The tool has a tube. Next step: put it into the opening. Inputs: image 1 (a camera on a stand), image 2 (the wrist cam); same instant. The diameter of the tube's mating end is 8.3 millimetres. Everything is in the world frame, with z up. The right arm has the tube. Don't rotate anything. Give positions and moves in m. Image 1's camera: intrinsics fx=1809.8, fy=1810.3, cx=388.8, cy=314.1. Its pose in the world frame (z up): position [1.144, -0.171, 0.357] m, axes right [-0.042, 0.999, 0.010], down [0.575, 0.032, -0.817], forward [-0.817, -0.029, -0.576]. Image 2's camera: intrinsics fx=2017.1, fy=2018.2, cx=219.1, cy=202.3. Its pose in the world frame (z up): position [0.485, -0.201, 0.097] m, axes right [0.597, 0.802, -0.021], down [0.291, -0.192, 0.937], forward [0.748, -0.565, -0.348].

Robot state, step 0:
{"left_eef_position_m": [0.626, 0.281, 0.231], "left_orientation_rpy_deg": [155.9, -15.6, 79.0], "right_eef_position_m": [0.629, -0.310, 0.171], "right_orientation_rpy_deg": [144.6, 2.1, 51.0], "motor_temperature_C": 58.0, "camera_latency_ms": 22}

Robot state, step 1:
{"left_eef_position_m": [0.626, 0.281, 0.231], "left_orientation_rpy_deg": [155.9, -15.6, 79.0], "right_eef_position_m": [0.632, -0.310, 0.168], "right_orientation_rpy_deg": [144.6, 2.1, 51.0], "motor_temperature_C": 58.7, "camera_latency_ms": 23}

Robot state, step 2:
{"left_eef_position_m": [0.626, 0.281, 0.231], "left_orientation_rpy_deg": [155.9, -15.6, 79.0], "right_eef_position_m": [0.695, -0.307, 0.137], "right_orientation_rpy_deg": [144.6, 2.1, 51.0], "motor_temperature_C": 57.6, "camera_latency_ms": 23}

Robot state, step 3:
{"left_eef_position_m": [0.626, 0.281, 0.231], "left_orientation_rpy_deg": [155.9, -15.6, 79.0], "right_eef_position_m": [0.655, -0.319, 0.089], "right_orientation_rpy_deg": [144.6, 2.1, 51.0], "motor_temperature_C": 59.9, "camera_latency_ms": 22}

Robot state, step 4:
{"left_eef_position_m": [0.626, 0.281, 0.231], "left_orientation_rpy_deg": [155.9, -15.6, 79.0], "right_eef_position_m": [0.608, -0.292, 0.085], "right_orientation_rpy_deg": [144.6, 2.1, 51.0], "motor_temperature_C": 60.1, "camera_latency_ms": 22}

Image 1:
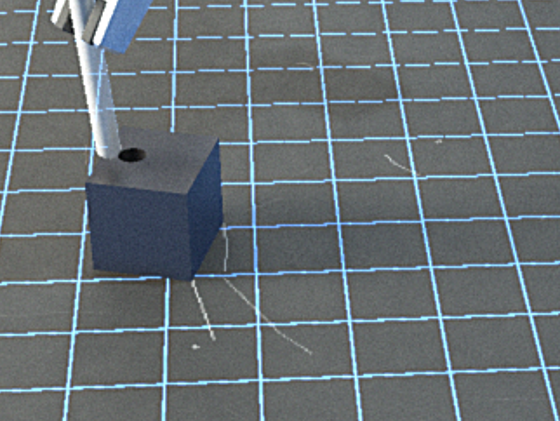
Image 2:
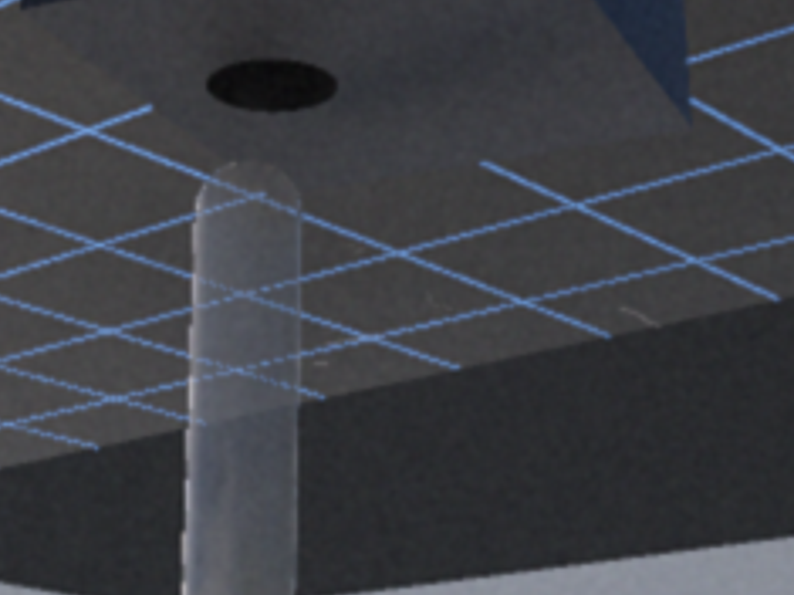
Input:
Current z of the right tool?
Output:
0.085 m
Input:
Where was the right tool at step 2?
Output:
[0.695, -0.307, 0.137]
